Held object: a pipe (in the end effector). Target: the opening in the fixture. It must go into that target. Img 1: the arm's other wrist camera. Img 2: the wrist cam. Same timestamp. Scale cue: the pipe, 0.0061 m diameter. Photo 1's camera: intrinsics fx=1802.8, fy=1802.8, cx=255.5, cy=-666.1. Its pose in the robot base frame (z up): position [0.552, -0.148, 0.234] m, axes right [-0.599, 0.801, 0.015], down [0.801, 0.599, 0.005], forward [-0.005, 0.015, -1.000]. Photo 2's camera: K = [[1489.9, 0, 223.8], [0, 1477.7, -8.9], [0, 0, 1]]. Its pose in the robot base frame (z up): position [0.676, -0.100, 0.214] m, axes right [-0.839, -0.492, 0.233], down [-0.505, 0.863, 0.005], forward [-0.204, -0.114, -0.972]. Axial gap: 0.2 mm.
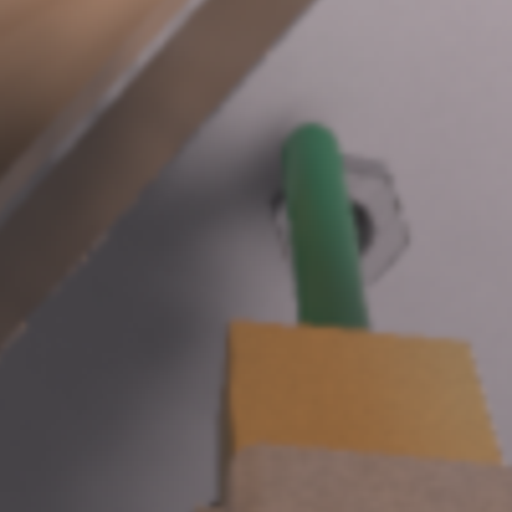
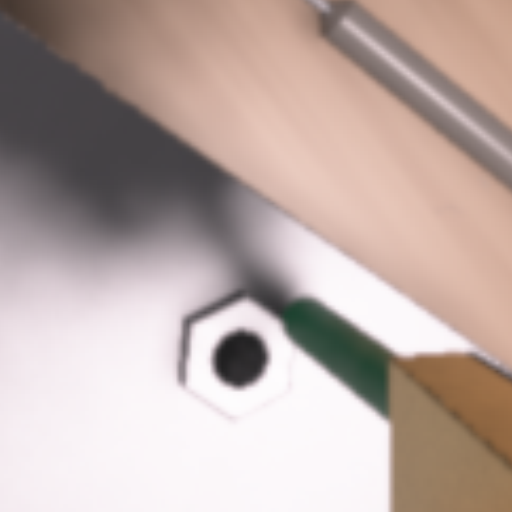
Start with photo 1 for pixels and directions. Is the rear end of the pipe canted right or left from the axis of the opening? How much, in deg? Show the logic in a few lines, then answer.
Leading end at (311, 153)
30 mm back along its center line: (331, 308)
If it were straight, that would be at (327, 314)
The difference has a component of 5.1 px right
At about 11.72 px/mm, that's 5.1 / 11.72 = 0.4 mm
Its rear end leans asin(0.4 / 30) = 1° that way, so its leading end points left
So: Right, 1°
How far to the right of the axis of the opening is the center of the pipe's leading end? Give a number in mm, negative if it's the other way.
-2.1
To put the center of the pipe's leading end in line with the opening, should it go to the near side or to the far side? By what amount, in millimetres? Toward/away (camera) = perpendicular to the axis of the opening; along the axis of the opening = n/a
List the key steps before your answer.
Photo 1: leading end at (311, 153), opening at (340, 230)
Photo 2: leading end at (306, 321), opening at (240, 359)
Let g be the gap along the axis, d the offset away from photo 1's camera, and s the offset to the right in photo 1
s ≈ -2.1 mm
In photo 1 it looks -7.4 mm out along the axis: 0.45 g + 0.89 d + 0.01 s = -7.4
In photo 2 it looks 2.5 mm out along the axis: 0.34 g - 0.49 d + 0.8 s = 2.5
Solving: g = 0.2 mm, d = -8.4 mm
So: Far side, 8.4 mm
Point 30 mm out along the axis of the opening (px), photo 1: (362, 407)
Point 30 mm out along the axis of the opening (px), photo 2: (318, 437)
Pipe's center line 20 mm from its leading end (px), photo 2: (366, 367)
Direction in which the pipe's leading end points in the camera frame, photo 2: [-0.25, -0.02, 0.97]
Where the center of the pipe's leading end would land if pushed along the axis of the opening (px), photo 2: (305, 321)
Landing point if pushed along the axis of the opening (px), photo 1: (311, 152)
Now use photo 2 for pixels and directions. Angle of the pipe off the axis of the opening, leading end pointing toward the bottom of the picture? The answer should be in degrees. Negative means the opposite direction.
-1
